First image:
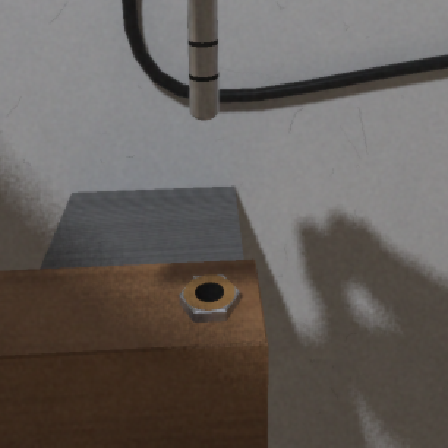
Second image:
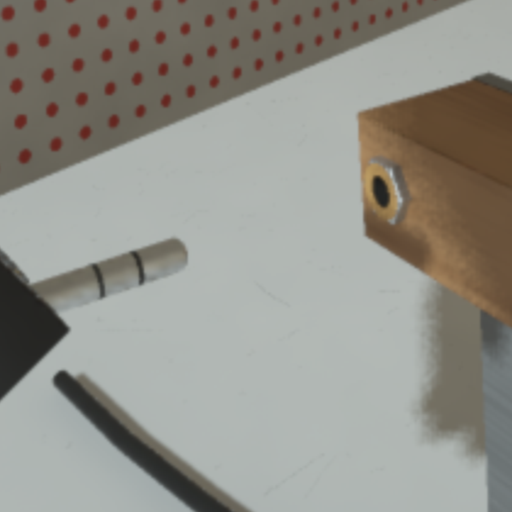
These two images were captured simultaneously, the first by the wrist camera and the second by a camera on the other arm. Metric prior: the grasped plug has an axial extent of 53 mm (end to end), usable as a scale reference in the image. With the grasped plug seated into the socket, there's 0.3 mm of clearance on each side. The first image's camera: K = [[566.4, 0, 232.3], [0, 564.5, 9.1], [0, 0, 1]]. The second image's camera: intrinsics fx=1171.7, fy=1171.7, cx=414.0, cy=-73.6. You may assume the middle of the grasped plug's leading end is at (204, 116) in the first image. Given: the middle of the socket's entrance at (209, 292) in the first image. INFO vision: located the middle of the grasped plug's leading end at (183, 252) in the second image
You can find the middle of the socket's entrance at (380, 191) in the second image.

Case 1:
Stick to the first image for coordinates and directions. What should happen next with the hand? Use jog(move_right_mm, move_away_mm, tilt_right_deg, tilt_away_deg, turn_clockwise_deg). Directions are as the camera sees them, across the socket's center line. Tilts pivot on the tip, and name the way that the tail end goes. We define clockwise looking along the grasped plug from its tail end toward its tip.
jog(0.4, 1.4, 0, 0, 0)
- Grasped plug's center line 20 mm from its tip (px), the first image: (202, 27)
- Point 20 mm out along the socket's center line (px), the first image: (208, 215)
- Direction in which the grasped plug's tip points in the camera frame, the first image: [0.01, 0.98, 0.20]
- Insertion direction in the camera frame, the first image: [0.01, 0.98, 0.20]
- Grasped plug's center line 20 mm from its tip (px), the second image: (79, 287)
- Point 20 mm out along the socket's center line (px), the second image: (297, 219)
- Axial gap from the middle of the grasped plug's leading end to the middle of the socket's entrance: 44.9 mm
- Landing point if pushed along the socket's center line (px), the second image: (381, 186)
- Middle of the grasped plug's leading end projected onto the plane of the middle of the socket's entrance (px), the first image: (208, 296)
